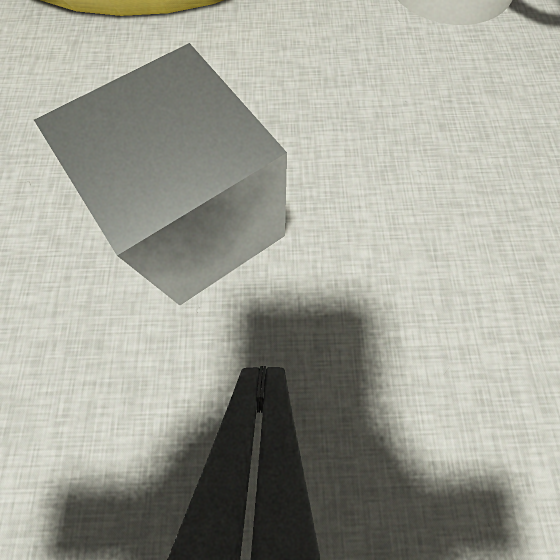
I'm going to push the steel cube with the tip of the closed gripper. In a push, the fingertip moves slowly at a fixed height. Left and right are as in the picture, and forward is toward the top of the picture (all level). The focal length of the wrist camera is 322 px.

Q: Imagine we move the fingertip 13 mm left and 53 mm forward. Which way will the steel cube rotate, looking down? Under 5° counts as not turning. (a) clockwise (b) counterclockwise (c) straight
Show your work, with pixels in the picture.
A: The push goes from [263, 372] to [232, 229].
In the picture, it goes mostly up.
The center of mass is at [184, 189]. Projected to the push's height, it's at [193, 209].
The push's line passes right of the center of mass.
Pushing up, right of the center of mass, turns it counterclockwise.
Answer: b

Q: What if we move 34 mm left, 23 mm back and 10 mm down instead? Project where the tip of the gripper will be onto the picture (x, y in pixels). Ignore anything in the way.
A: [162, 444]

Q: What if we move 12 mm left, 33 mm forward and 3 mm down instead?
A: [232, 280]

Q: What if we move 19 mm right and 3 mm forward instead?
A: [320, 362]

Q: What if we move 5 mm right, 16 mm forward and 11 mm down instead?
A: [277, 328]
